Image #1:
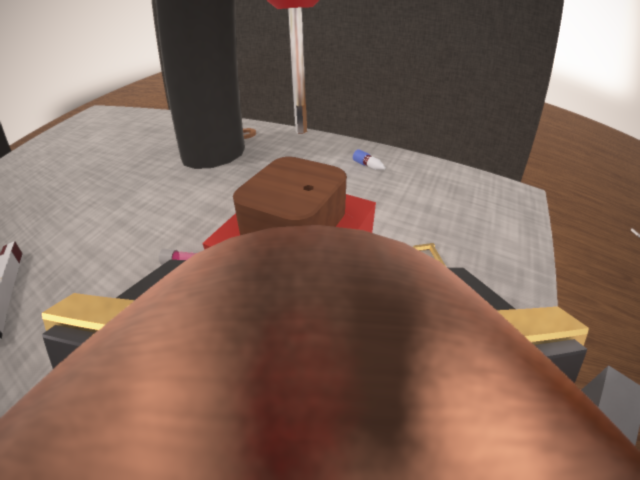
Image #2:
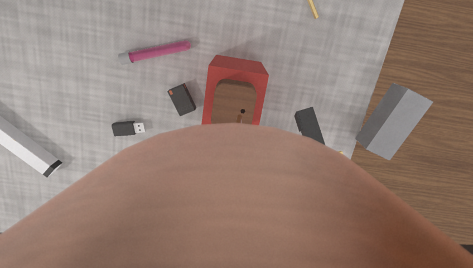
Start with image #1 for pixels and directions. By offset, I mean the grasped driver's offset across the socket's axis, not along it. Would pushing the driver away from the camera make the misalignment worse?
Yes
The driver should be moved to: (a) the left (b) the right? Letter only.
b
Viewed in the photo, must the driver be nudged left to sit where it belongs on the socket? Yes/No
No
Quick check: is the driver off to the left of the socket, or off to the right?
It's off to the left.
